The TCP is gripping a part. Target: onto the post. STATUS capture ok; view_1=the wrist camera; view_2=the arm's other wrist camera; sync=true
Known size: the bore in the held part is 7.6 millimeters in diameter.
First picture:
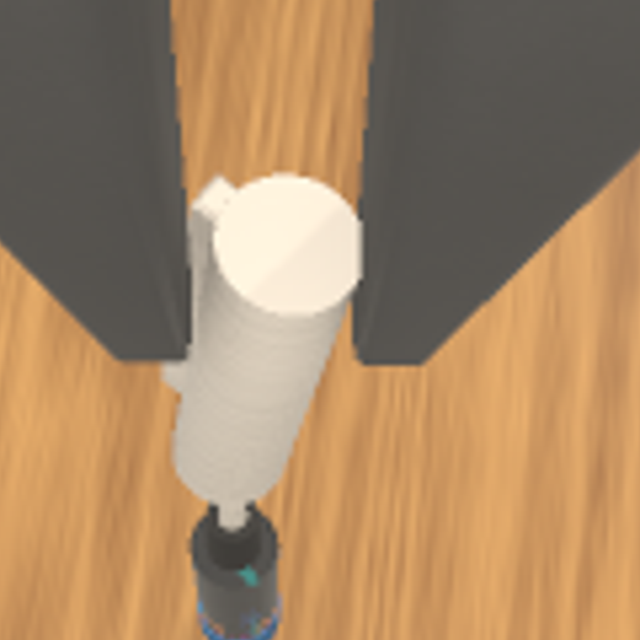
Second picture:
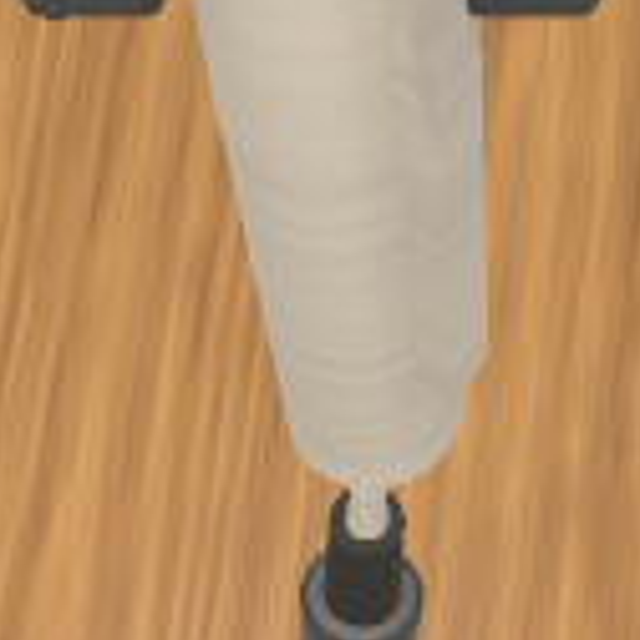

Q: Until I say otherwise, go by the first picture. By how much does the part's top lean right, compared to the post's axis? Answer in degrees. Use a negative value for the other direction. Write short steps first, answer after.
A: Lower end at (229, 452)
30 mm back along its center line: (263, 335)
If it were straight, that would be at (220, 334)
The difference has a component of 42.6 px right
At about 12.03 px/mm, that's 42.6 / 12.03 = 3.5 mm
Its top leans asin(3.5 / 30) = 7° that way, so its lower end points left
Answer: 7
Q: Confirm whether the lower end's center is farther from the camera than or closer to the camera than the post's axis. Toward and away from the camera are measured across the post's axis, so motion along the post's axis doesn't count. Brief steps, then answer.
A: The first picture: lower end at (229, 452), post at (230, 494)
The second picture: lower end at (375, 412), post at (370, 465)
Let g be the gap along the axis, d the offset away from the first picture's camera, and s the offset to the right in the first picture
s ≈ 0.1 mm
In the first picture it looks 4.1 mm out along the axis: 0.3 g + 0.95 d = 4.1
In the second picture it looks 3.3 mm out along the axis: 0.52 g - 0.84 d - 0.12 s = 3.3
Solving: g = 8.8 mm, d = 1.5 mm
Answer: farther
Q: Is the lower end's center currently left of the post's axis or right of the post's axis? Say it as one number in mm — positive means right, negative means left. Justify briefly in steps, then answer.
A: Lower end at (229, 452), post at (230, 494)
Gap along the axis ≈ 8.8 mm
Pushed straight on, it lands at (231, 479)
Its miss has a component of 1.3 px right
Scale that way ≈ 9.65 px/mm
Offset = 1.3 / 9.65 = 0.1 mm
Answer: 0.1
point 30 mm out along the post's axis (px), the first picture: (223, 390)
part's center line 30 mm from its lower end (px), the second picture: (326, 52)
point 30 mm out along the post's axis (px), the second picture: (391, 154)
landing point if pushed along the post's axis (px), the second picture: (370, 485)
